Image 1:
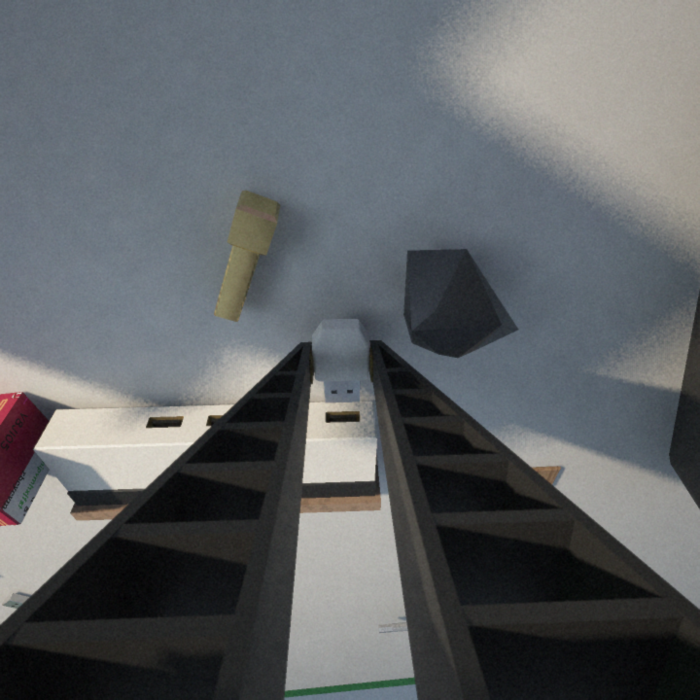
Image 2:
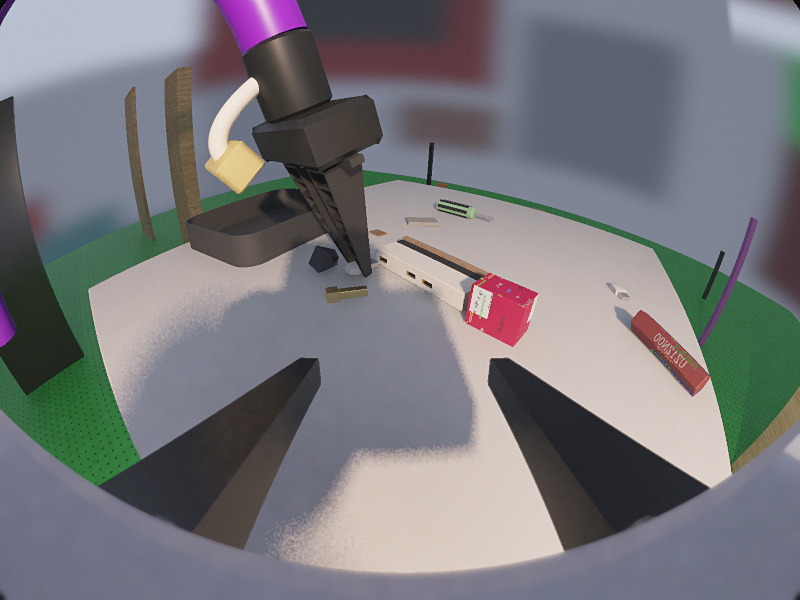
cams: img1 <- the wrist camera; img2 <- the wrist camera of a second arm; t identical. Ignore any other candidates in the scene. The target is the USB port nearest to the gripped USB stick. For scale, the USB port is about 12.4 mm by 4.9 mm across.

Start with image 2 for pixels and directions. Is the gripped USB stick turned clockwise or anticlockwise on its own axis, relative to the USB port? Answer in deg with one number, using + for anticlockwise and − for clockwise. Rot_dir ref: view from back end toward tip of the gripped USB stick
0
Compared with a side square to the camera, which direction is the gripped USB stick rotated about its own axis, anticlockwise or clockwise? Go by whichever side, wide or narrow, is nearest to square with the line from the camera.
Clockwise
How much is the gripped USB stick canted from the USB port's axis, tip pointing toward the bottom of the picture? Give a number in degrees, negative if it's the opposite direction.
0
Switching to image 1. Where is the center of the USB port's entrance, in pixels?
(342, 416)
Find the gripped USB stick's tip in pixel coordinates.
(342, 397)
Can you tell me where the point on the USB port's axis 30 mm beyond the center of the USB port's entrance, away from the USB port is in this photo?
(341, 355)
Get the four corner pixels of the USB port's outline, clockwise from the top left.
(325, 411), (359, 410), (360, 421), (325, 422)
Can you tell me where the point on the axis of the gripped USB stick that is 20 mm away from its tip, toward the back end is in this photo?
(341, 355)
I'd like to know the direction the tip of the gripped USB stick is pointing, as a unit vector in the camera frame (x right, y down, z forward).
[0.01, 0.73, 0.68]
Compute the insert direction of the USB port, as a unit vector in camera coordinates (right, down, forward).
[0.01, 0.73, 0.68]
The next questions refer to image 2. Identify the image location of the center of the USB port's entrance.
(383, 259)
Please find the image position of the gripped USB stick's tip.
(374, 262)
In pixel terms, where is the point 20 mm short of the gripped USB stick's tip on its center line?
(358, 267)
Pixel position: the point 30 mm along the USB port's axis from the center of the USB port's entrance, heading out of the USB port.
(358, 267)
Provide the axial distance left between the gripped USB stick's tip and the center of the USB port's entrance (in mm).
10.3
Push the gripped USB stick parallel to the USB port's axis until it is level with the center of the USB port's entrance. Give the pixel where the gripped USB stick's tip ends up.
(383, 259)
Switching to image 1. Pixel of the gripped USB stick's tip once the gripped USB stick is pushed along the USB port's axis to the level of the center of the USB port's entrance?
(342, 417)
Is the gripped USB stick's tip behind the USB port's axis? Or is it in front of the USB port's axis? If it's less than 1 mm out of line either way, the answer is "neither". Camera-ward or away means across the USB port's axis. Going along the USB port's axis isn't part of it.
neither
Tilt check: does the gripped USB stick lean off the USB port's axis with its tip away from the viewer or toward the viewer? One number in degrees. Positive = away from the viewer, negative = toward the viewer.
0
